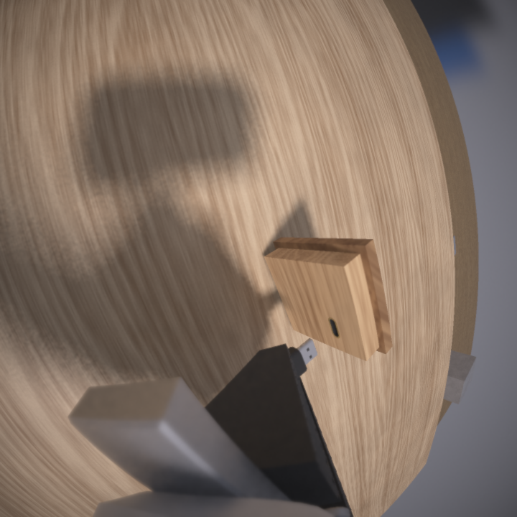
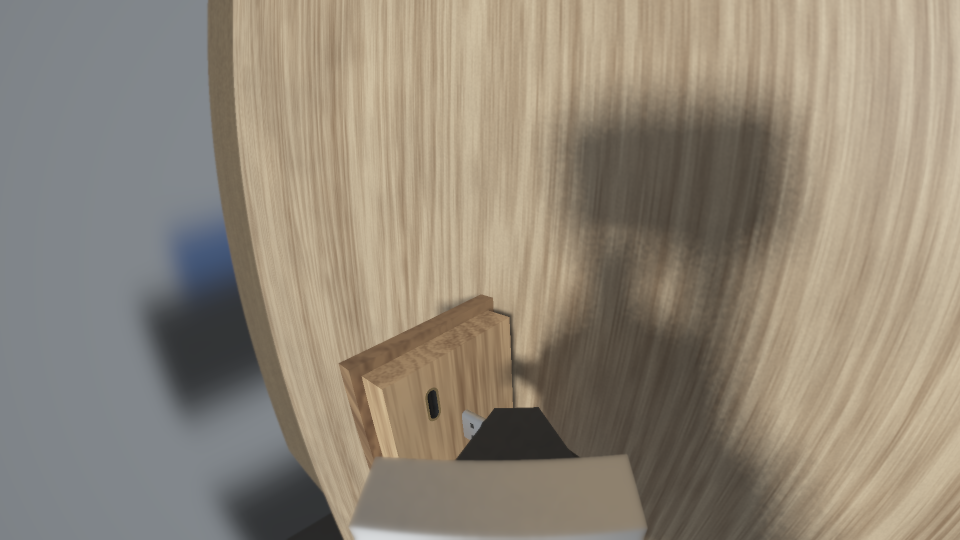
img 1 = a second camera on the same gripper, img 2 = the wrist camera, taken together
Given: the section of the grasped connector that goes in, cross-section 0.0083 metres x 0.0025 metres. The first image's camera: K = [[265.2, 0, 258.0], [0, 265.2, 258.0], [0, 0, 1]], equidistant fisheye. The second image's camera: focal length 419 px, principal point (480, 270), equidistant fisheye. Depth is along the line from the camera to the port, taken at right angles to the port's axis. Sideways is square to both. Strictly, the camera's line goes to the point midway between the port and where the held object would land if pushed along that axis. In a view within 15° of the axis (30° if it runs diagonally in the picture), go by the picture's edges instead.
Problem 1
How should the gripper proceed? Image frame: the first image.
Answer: It's lined up and straight, so slide it straight in.
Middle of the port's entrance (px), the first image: (334, 328)
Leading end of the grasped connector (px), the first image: (313, 346)
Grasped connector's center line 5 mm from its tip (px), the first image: (303, 354)
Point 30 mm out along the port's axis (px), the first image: (274, 378)
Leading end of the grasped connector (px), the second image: (465, 423)
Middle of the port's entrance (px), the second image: (433, 404)
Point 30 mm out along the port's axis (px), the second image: (529, 456)
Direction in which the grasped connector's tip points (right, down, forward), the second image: [-0.74, -0.18, 0.65]
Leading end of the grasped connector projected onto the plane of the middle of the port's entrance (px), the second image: (433, 404)
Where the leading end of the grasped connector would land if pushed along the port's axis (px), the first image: (334, 328)
